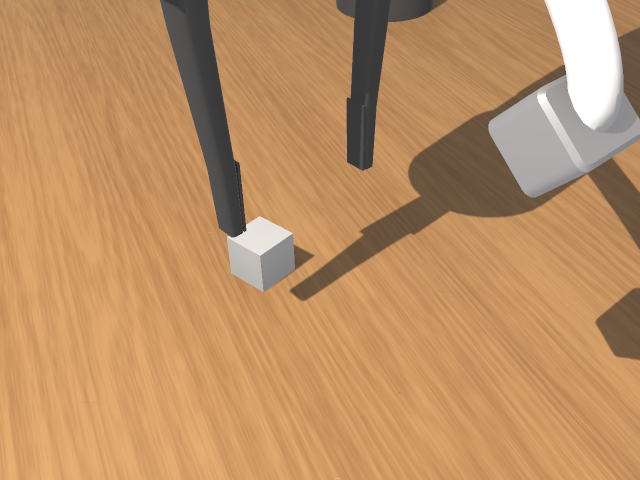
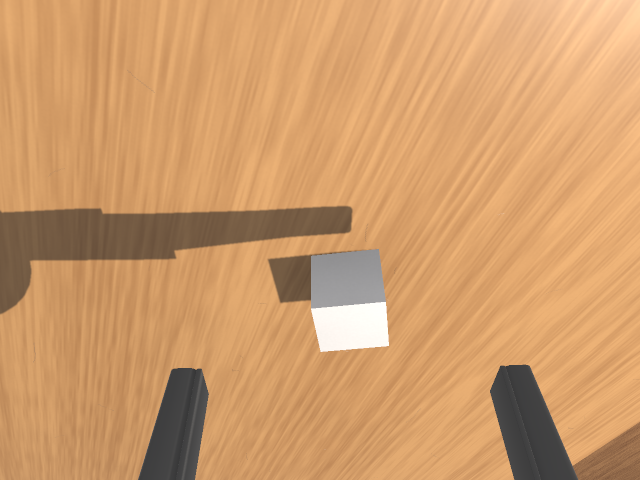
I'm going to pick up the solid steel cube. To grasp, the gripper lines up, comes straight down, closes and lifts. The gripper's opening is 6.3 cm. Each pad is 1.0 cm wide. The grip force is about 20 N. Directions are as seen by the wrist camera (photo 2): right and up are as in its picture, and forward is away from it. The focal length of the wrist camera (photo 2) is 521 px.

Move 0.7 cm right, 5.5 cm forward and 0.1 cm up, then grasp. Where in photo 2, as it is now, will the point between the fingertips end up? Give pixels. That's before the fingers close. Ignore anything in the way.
(363, 329)

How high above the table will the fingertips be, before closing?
1.5 cm

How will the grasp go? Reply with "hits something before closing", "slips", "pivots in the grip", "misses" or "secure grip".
secure grip
